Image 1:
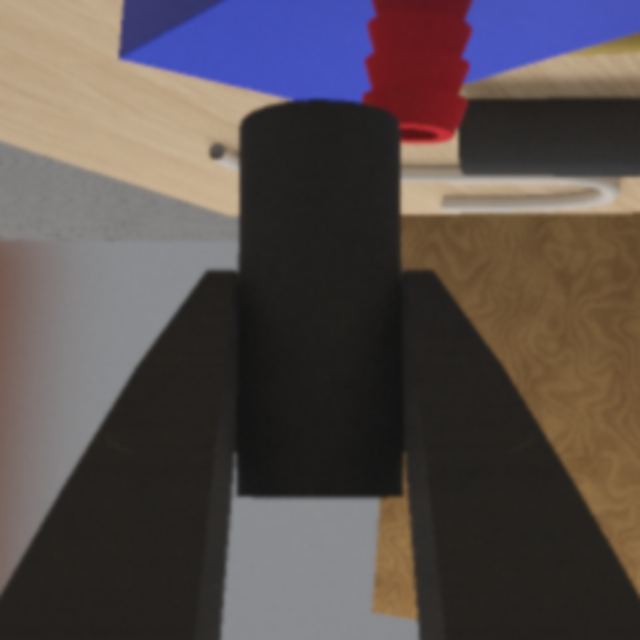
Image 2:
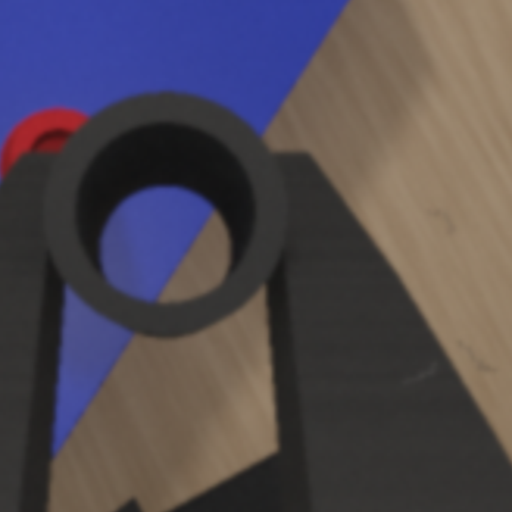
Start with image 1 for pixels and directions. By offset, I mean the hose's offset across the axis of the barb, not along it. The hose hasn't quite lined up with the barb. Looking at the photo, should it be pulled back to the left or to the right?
It should be pulled back to the right.

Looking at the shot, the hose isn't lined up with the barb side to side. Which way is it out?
Left

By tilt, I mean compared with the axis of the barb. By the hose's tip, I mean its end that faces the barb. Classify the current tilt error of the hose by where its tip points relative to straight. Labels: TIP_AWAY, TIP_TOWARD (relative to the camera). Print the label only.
TIP_AWAY

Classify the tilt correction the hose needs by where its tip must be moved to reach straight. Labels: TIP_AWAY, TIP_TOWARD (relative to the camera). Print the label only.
TIP_TOWARD

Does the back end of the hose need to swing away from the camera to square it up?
Yes

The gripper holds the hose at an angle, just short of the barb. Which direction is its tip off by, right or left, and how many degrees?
Left, 4.3 degrees

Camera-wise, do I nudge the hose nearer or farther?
farther

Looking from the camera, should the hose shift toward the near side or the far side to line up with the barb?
Far side
